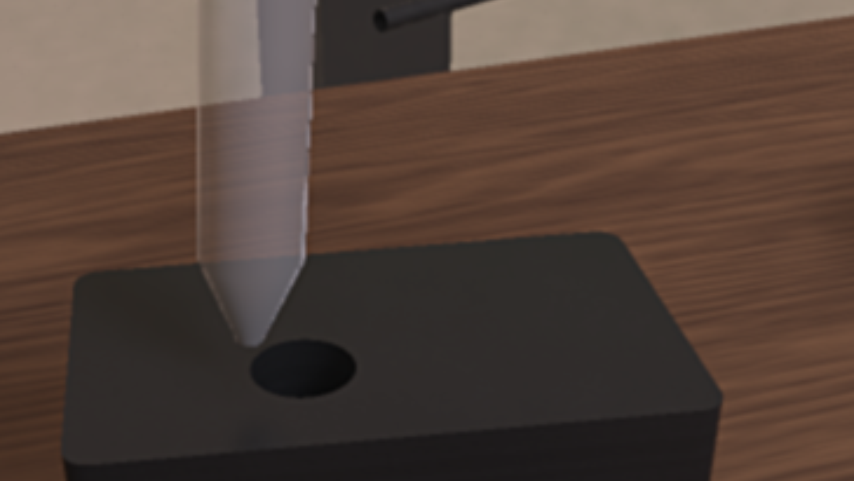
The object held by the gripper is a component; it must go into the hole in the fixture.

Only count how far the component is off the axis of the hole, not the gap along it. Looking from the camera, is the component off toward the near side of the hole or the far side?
Near side

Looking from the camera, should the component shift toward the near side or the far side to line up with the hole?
Far side

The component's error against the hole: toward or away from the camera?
Toward

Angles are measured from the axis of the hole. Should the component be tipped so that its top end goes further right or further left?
left

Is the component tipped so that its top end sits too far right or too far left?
right

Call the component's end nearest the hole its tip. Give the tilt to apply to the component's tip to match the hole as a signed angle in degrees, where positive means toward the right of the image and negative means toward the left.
+4°

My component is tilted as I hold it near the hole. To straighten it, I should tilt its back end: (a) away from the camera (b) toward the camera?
b

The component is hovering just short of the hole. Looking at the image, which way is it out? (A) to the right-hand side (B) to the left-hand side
B
